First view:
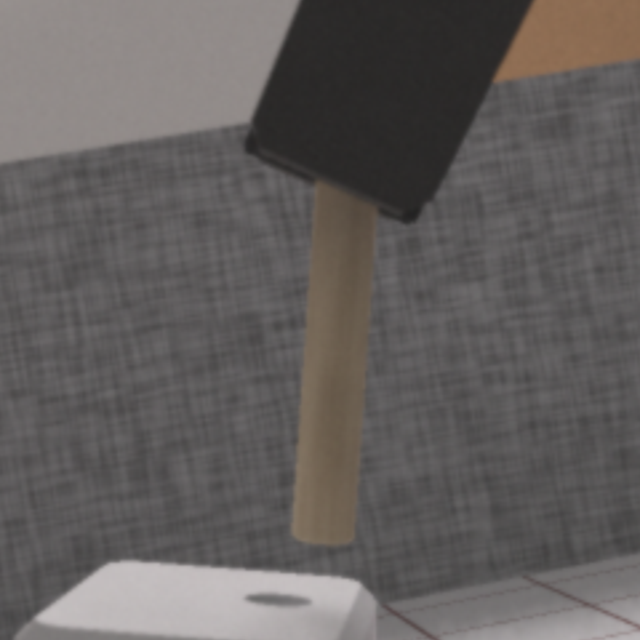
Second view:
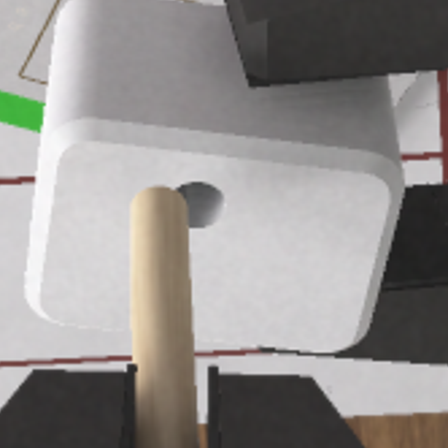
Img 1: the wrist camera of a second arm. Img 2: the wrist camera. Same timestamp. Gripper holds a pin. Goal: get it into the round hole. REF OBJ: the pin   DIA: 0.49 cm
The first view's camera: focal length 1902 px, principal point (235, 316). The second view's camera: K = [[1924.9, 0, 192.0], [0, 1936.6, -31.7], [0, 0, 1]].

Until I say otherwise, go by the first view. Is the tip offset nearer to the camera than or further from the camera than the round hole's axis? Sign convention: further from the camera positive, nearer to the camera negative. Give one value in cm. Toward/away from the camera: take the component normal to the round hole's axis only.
0.35
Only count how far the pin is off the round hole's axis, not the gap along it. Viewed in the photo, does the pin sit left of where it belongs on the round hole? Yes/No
No
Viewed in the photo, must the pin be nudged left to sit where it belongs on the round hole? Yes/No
Yes
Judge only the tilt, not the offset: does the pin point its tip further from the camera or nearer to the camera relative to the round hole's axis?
Further
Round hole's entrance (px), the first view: (278, 599)
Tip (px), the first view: (322, 539)
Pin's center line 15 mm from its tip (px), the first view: (335, 350)
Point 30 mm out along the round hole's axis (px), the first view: (300, 210)
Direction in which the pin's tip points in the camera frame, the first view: [-0.07, 1.00, 0.06]
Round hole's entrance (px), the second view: (196, 205)
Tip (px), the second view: (158, 206)
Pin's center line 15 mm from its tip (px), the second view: (162, 324)
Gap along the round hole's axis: 0.44 cm
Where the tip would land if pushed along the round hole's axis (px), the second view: (159, 175)
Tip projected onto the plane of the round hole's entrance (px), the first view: (319, 594)
